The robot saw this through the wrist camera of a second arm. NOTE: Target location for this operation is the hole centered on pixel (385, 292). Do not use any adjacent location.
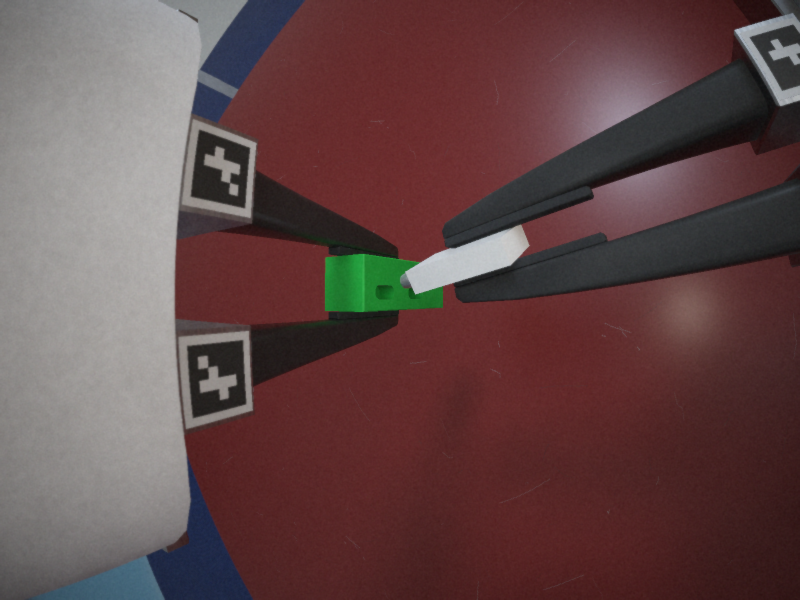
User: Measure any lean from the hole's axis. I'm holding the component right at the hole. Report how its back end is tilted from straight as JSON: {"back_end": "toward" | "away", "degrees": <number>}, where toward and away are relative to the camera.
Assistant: {"back_end": "toward", "degrees": 7}
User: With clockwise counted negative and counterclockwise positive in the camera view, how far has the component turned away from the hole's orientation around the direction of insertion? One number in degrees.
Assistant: +22°
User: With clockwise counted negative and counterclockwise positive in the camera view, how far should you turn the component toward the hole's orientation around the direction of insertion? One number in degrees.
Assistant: -22°
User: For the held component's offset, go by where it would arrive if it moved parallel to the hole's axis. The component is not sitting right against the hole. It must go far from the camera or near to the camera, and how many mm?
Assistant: Far from the camera, by 6 mm.
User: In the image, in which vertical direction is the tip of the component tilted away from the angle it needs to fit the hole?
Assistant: Down
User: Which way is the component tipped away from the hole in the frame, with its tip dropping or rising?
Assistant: dropping
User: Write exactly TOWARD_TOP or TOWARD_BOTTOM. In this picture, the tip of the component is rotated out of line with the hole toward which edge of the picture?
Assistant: TOWARD_BOTTOM
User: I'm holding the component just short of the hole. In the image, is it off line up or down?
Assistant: up
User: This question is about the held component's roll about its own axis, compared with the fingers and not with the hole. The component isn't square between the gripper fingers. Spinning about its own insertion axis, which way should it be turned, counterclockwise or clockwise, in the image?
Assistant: clockwise
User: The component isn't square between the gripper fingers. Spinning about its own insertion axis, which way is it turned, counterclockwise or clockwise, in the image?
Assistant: counterclockwise
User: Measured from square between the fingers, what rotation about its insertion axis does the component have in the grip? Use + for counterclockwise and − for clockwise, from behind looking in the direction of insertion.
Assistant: 22°
